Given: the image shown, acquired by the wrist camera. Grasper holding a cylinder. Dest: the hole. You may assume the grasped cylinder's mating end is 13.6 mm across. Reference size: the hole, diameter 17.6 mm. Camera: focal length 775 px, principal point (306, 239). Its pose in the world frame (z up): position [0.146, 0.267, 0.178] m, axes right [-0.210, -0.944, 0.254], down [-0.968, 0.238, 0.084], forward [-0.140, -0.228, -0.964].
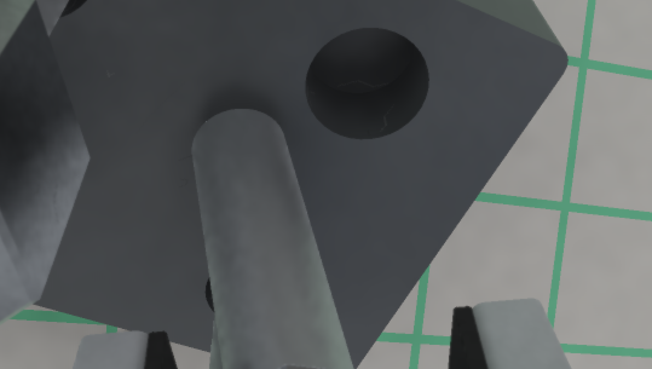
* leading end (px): (239, 148)
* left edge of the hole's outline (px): (305, 88)
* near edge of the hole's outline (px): (368, 27)
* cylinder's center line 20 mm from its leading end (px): (259, 240)
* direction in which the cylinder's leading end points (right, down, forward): [-0.19, -0.66, 0.72]
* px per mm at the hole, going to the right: 7.1
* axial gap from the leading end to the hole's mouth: 3.1 mm
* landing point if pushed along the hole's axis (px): (240, 137)
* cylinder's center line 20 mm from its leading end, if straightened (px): (231, 235)
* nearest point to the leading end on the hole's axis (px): (368, 96)
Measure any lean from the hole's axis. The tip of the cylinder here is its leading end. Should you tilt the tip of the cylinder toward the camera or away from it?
away
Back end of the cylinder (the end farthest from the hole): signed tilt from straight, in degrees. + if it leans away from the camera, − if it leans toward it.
4°
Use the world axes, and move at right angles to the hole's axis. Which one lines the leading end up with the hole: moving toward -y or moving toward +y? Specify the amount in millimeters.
17.9 mm -y
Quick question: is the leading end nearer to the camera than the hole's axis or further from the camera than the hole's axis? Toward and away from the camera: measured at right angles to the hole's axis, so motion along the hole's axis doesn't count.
further
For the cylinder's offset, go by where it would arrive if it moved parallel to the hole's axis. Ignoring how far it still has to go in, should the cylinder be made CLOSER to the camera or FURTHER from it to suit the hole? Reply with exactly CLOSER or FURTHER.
CLOSER
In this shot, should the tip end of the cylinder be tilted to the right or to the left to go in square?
It should be tilted to the right.
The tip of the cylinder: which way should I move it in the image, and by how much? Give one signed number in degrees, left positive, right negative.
-10°
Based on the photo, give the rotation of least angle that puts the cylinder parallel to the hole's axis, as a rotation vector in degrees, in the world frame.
[-7, 4, -6]
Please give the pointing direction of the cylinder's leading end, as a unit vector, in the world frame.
[0.58, -0.14, -0.80]
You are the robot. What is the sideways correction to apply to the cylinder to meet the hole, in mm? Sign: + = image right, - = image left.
+18.7 mm
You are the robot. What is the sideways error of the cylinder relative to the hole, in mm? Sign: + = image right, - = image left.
-18.7 mm
